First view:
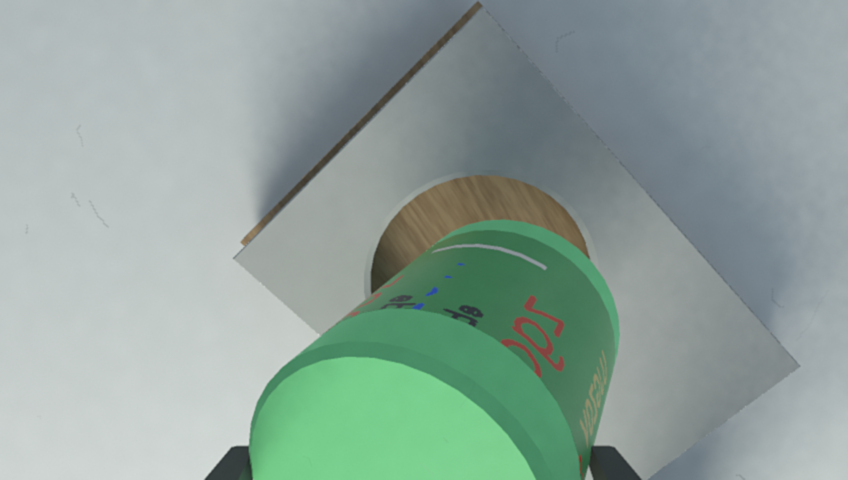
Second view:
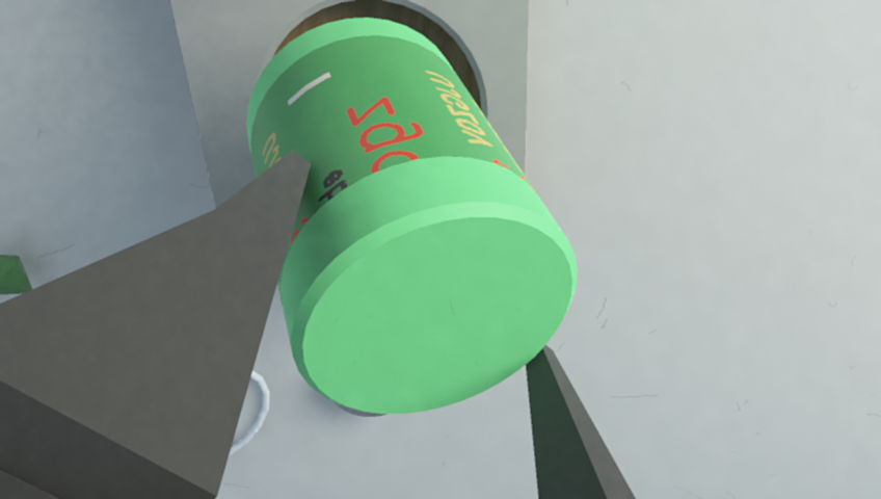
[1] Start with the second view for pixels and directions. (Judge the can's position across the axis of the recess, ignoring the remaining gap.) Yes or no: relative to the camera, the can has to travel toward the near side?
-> No
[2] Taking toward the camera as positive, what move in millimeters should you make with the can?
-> -5.1 mm
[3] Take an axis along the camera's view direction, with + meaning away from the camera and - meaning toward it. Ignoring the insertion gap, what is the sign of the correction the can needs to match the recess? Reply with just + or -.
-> +
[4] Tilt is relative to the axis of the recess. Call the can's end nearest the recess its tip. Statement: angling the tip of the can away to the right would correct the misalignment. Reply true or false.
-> true
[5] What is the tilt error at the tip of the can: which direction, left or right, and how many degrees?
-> Left, 19.8°
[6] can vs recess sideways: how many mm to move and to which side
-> 4.7 mm, right
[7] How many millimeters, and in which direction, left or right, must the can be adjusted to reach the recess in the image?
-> 4.7 mm, right
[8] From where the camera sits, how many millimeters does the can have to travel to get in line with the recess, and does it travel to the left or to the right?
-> 4.7 mm, to the right
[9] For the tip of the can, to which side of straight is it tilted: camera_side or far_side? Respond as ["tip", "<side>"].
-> ["tip", "camera_side"]
